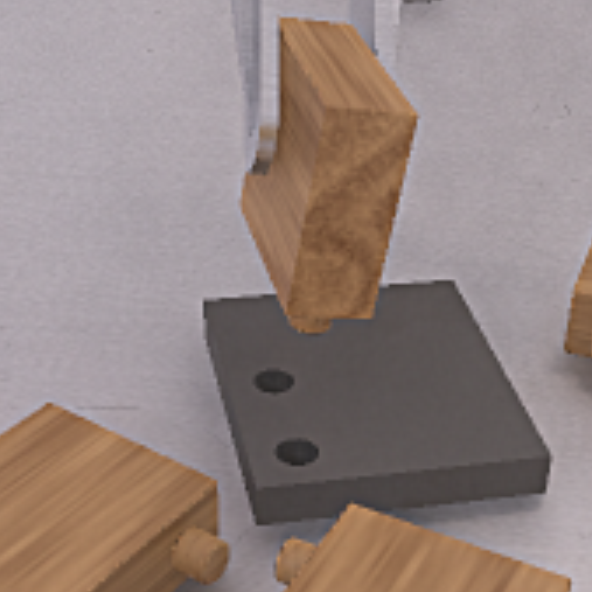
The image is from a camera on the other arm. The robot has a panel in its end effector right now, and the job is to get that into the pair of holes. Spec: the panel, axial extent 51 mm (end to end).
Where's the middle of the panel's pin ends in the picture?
x=294, y=293
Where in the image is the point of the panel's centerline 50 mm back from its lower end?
x=339, y=66
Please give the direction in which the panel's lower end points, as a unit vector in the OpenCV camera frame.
[-0.18, 0.84, 0.52]
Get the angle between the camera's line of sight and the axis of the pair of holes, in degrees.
53.7 degrees
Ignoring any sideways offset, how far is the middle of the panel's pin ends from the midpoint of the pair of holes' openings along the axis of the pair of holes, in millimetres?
20.7 mm
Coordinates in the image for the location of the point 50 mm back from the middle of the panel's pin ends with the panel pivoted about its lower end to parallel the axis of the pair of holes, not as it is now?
x=301, y=67
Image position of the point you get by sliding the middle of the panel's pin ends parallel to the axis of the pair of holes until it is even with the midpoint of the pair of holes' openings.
x=292, y=375
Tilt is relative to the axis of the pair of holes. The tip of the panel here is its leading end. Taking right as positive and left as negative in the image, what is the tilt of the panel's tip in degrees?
-8.5°
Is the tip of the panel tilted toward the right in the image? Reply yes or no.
no
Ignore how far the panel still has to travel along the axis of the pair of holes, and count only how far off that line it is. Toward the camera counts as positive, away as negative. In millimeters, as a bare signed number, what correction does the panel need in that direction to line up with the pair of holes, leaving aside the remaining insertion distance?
14.9
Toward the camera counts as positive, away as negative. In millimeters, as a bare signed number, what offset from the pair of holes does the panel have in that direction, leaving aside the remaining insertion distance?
-14.9
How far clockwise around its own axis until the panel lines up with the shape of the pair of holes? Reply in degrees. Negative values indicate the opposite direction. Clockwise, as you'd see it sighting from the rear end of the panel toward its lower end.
1.2
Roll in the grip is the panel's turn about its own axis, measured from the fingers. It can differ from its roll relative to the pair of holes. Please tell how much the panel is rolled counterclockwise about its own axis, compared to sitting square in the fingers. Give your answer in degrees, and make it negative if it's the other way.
5.5
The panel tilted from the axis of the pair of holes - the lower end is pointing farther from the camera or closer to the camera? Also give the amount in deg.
closer, 3.3 degrees
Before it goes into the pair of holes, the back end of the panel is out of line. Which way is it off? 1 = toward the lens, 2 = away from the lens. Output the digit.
2
